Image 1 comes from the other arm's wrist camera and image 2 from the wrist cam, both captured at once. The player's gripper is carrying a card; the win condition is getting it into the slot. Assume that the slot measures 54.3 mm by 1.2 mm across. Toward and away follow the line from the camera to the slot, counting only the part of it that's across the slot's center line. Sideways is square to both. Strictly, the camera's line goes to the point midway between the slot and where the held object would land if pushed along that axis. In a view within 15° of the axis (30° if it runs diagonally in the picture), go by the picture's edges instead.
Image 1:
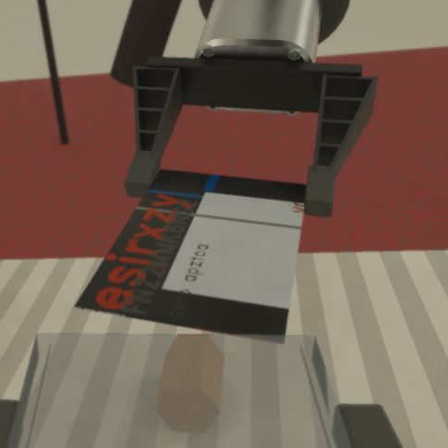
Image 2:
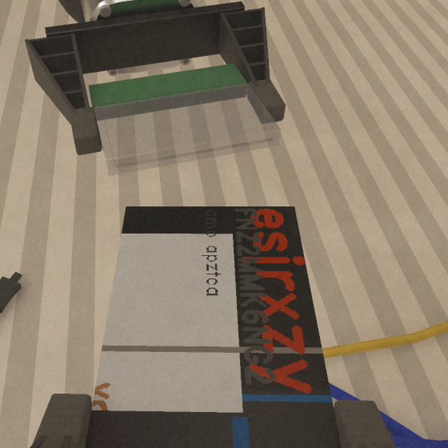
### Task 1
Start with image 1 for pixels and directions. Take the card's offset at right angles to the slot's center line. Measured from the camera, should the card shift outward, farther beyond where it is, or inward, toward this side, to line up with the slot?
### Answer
Inward
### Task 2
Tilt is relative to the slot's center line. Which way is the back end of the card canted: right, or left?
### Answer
It's canted right.
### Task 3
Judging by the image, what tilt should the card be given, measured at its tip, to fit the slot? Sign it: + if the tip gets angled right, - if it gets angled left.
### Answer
15°
